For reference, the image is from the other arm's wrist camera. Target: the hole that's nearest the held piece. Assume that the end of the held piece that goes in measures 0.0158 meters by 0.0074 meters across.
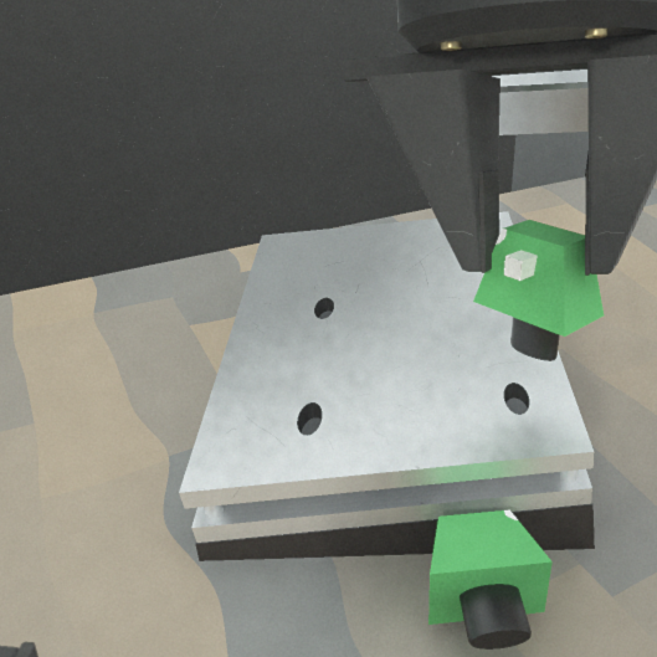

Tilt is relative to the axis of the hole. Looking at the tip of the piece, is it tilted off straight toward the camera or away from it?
Toward
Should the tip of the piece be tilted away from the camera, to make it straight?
Yes
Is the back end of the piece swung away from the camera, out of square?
Yes
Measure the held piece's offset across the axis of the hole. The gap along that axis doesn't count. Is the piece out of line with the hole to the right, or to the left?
right
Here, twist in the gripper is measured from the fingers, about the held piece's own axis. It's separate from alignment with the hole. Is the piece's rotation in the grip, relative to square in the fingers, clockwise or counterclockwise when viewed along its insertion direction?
Clockwise
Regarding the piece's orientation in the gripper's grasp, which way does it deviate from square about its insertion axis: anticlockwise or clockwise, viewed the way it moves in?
Clockwise
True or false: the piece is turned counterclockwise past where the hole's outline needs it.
True
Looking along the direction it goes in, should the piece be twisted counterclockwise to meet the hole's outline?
No.
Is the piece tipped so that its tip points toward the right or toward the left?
Its tip points toward the left.
